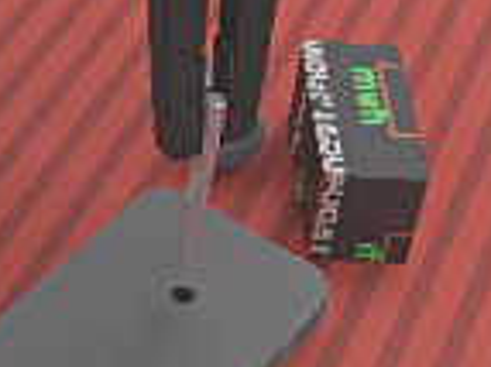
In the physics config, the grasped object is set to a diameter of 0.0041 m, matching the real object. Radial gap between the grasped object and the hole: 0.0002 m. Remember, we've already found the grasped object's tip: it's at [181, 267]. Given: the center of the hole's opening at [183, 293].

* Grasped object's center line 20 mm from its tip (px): [198, 188]
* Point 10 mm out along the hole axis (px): [188, 257]
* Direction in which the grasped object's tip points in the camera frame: [-0.09, 0.80, 0.60]
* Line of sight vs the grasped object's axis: 49 degrees
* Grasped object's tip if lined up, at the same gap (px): [187, 265]
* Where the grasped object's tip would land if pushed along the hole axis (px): [178, 295]
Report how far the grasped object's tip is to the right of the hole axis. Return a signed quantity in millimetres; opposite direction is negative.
-1
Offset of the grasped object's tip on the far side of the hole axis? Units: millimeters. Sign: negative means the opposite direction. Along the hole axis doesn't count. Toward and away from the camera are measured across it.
-1
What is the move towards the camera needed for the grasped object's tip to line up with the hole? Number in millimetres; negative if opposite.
-1
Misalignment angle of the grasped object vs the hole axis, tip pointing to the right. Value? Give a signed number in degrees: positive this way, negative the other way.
-3
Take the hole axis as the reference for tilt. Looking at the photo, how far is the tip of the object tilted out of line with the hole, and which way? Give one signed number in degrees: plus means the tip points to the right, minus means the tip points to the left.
-3°
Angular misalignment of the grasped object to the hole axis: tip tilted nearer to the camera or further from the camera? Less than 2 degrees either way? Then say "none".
Nearer
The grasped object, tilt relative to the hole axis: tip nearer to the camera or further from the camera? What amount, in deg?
4 degrees nearer
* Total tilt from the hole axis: 5 degrees
